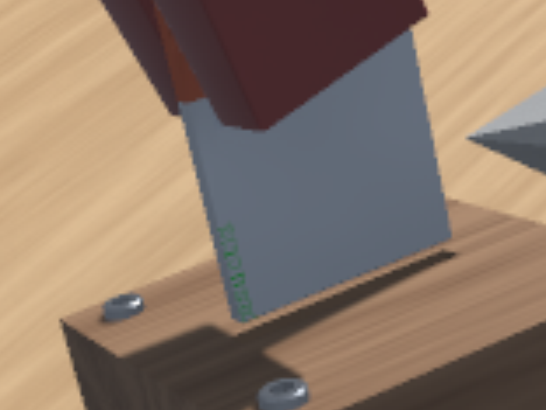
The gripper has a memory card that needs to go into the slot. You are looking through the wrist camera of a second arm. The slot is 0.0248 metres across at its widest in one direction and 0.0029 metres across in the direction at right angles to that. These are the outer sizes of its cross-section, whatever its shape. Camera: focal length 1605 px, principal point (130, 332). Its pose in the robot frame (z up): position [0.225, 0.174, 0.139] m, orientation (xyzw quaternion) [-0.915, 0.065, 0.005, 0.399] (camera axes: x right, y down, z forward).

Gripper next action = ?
It's lined up and straight, so push it straight in.
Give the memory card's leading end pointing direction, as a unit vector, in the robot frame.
[0.15, -0.40, -0.91]
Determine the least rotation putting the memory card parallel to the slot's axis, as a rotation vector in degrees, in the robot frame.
[0, 0, 0]
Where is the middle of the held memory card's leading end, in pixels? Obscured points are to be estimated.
(344, 278)
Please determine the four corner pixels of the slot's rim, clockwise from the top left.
(229, 336), (443, 249), (460, 254), (243, 344)
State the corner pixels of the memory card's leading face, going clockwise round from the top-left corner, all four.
(232, 319), (440, 235), (452, 239), (242, 324)
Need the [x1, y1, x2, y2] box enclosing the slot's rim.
[229, 249, 460, 344]
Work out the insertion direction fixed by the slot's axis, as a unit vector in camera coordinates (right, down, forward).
[0.25, 0.91, 0.34]
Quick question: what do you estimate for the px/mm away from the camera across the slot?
3.6
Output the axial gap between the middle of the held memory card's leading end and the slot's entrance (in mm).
1.7
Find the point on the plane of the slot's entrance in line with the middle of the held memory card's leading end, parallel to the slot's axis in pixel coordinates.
(347, 294)
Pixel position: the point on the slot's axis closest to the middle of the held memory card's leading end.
(343, 279)
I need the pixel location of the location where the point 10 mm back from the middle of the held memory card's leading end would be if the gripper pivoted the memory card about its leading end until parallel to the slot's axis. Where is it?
(323, 182)
